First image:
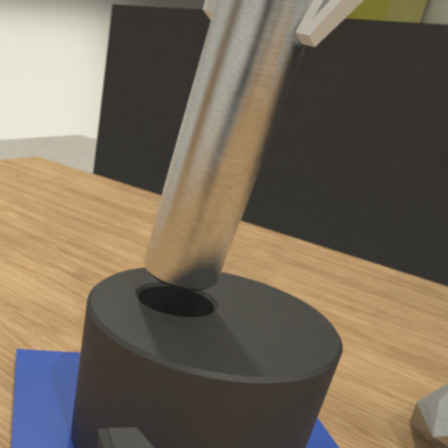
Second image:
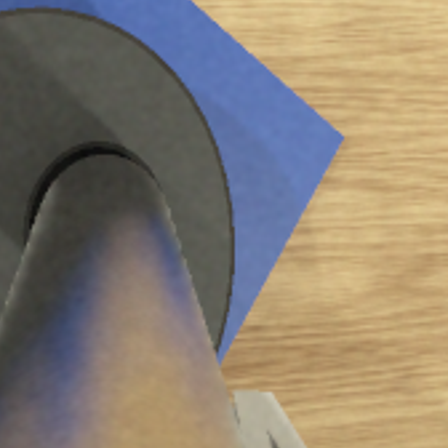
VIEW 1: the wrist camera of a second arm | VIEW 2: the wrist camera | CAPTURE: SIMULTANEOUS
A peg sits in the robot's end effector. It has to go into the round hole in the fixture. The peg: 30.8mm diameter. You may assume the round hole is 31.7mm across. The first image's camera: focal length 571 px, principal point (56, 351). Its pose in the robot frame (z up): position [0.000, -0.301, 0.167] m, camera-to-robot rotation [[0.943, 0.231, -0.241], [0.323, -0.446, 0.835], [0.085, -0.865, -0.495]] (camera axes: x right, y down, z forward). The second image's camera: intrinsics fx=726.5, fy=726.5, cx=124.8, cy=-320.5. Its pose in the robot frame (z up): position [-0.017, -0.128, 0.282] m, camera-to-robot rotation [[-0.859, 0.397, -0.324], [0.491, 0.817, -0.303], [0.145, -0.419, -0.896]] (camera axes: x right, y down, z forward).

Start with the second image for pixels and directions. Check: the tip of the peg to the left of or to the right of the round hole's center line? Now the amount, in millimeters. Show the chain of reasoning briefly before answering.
Tip at (103, 233), round hole at (96, 226)
Gap along the axis ≈ 11.0 mm
Pushed straight in, it lands at (98, 221)
Its miss has a component of 2.0 px right
Scale that way ≈ 4.18 px/mm
Offset = 2.0 / 4.18 = 0.5 mm
=> 0.5 mm right
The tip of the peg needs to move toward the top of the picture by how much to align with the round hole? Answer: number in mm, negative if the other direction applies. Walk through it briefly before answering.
Tip at (103, 233), round hole at (96, 226)
Gap along the axis ≈ 11.0 mm
Pushed straight in, it lands at (98, 221)
Its miss has a component of 4.7 px toward the top of the picture
Scale that way ≈ 5.14 px/mm
Offset = 4.7 / 5.14 = 0.9 mm
=> -0.9
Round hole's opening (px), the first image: (176, 298)
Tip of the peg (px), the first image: (179, 273)
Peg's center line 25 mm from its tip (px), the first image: (198, 215)
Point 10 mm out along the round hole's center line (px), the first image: (181, 276)
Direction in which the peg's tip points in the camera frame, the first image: [-0.17, 0.81, 0.57]
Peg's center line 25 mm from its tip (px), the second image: (103, 268)
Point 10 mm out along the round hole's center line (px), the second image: (101, 237)
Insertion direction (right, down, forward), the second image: [-0.14, 0.42, 0.90]
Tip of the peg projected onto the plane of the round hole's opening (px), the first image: (174, 298)
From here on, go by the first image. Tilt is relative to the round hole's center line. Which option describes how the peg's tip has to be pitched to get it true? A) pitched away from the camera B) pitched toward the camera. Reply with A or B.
B
